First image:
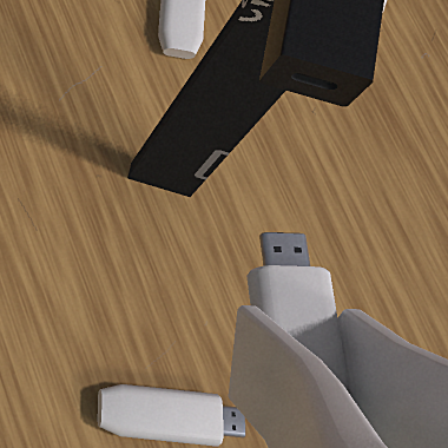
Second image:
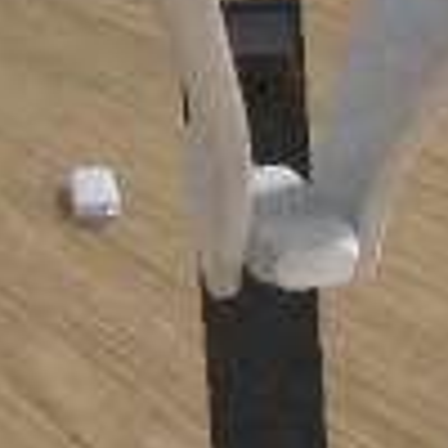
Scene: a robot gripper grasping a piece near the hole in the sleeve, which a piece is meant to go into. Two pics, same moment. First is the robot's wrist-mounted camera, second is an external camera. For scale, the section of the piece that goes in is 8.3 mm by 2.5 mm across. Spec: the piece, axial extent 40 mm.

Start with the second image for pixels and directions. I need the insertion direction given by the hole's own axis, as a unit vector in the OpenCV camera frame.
[0.23, -0.25, 0.94]

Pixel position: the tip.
x=234, y=177

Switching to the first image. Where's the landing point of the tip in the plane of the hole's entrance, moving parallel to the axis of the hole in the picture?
x=306, y=91

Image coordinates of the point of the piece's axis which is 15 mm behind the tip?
x=294, y=315

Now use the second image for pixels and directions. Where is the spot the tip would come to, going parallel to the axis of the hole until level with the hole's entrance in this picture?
x=240, y=114

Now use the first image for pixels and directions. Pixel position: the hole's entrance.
x=314, y=81

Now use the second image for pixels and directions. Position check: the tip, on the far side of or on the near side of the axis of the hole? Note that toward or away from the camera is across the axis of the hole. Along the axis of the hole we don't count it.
Far side

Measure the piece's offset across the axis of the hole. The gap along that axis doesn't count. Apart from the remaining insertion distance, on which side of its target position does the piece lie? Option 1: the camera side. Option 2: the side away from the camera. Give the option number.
2

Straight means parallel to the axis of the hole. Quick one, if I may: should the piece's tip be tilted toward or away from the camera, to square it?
Toward

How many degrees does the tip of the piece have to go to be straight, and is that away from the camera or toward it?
4°, toward the camera

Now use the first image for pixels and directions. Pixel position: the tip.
x=282, y=234

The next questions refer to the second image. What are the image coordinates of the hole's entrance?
x=238, y=90

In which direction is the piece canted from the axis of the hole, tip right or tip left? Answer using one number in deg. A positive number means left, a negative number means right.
16

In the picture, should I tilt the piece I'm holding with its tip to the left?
No

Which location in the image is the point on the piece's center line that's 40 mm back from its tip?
x=315, y=267
